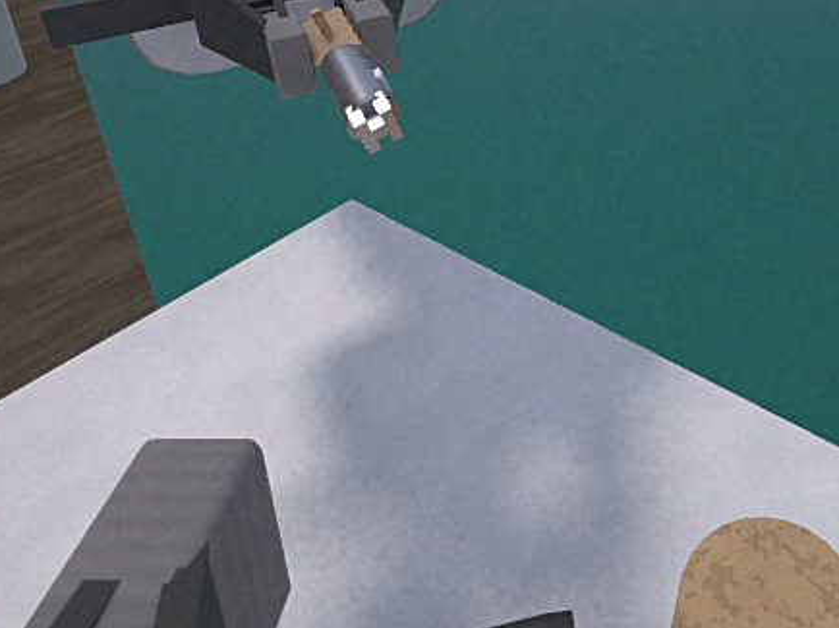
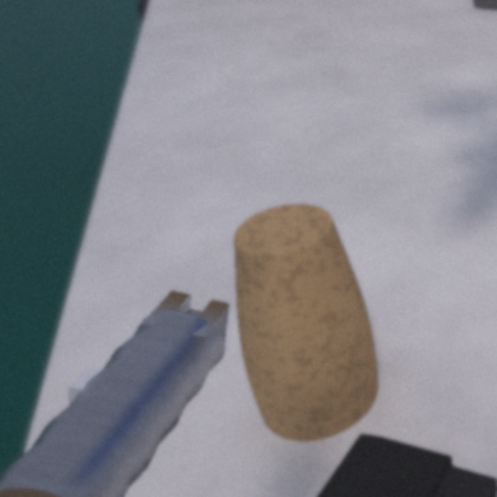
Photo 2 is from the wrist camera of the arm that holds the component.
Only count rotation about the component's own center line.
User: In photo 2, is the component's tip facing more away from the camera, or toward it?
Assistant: away

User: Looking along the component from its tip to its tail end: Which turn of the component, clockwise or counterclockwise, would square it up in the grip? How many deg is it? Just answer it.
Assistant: 15° clockwise

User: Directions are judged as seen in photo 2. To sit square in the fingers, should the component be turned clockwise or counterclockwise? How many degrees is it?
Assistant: 15° counterclockwise
